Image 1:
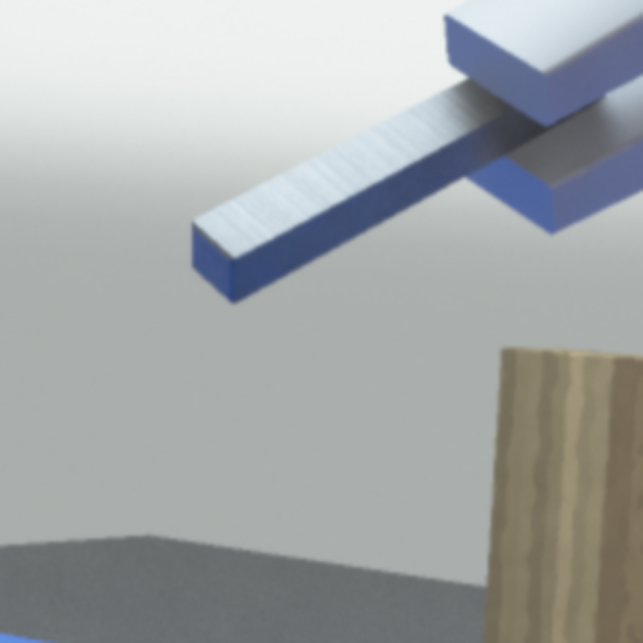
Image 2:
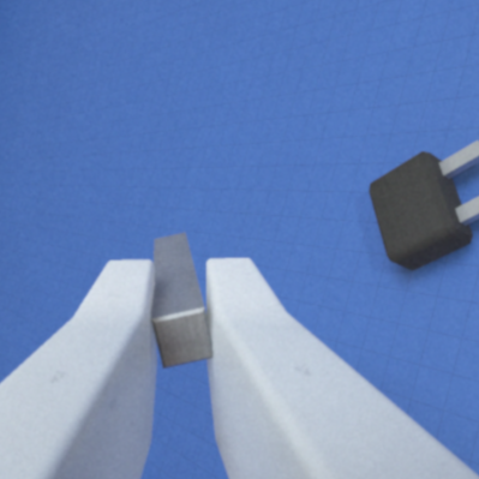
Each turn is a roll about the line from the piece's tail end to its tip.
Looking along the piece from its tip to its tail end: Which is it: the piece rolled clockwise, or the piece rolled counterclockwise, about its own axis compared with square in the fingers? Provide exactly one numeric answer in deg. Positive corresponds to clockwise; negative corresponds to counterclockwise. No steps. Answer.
11
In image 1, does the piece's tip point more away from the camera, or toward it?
Toward
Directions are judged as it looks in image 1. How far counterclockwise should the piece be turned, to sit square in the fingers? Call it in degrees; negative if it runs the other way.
11
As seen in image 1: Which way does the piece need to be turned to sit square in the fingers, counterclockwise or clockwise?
Counterclockwise
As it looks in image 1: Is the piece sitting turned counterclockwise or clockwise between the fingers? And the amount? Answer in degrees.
Clockwise, 11°
